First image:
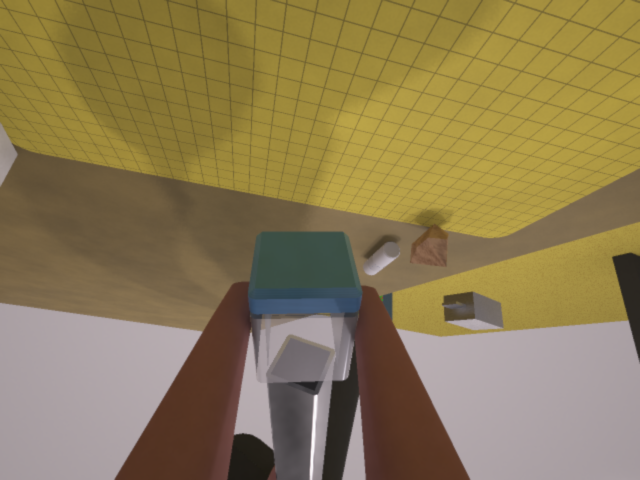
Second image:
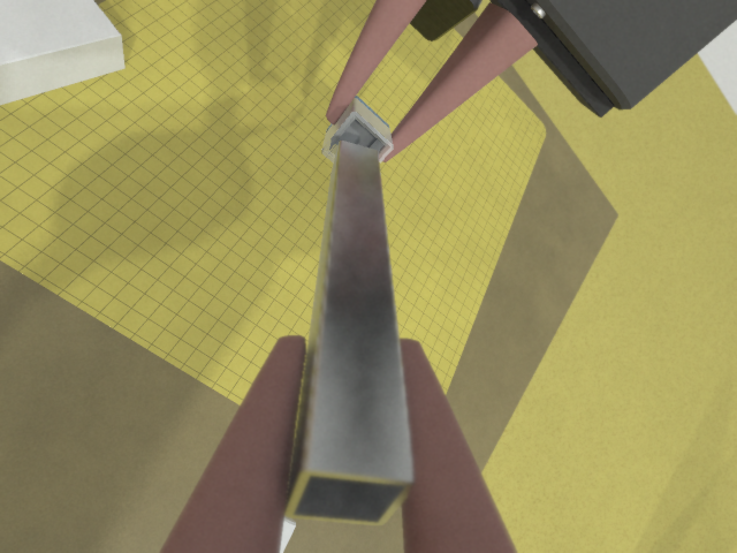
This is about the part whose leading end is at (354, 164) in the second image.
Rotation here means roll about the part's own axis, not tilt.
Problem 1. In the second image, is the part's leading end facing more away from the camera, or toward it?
away

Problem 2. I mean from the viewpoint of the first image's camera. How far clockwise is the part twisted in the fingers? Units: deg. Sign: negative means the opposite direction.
-13

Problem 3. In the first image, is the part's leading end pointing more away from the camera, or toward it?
toward

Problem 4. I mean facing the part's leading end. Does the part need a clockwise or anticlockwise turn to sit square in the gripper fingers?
clockwise

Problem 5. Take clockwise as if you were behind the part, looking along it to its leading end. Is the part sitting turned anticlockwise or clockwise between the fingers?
clockwise
